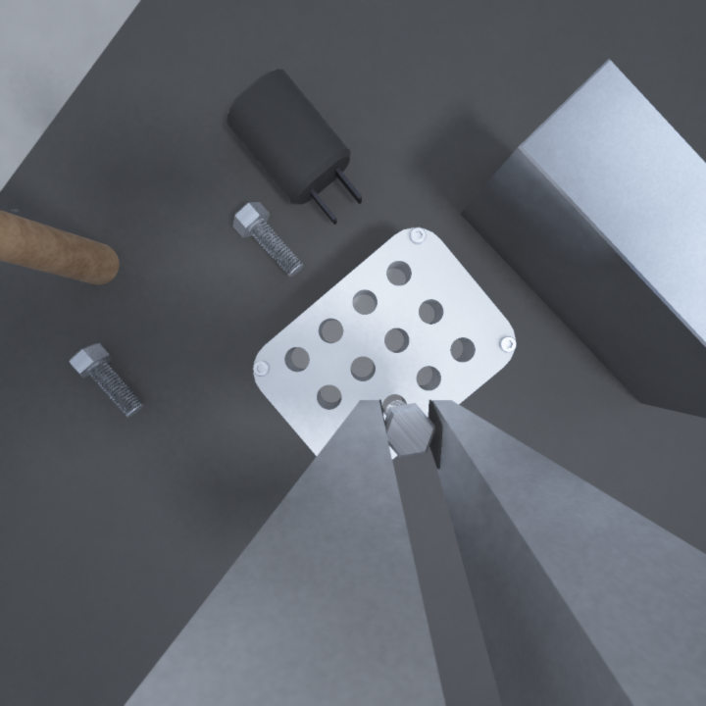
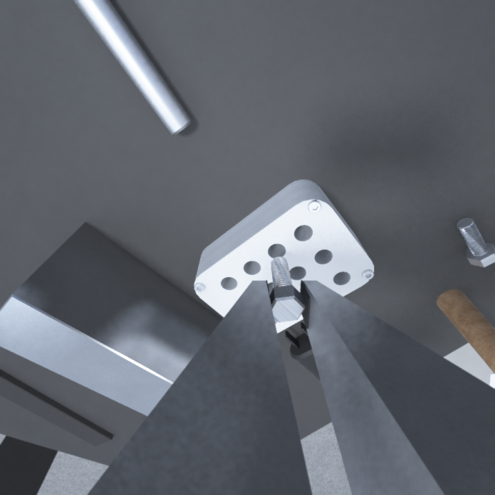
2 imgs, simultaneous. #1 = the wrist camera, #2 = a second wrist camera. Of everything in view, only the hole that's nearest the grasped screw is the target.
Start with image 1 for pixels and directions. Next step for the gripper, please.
It's lined up and straight, so push it straight in.
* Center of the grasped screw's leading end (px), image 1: (397, 411)
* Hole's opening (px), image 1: (394, 406)
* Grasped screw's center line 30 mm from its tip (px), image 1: (409, 432)
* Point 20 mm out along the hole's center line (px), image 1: (401, 417)
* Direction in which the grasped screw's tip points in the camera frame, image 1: [0.00, -0.04, 1.00]
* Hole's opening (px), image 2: (276, 251)
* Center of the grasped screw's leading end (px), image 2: (279, 263)
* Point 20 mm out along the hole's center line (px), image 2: (280, 276)
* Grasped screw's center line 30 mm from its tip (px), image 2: (286, 309)
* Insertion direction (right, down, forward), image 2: [0.00, -0.53, 0.85]
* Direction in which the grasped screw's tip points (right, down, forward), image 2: [0.00, -0.53, 0.85]
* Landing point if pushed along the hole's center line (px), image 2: (277, 251)
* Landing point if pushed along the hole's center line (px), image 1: (394, 406)
